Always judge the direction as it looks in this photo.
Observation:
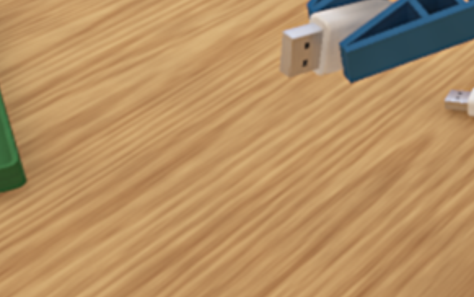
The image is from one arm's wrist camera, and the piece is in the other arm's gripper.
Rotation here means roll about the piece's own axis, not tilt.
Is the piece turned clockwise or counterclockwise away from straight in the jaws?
Counterclockwise
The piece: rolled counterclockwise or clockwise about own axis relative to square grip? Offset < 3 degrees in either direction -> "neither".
Counterclockwise
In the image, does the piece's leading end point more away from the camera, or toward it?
Toward
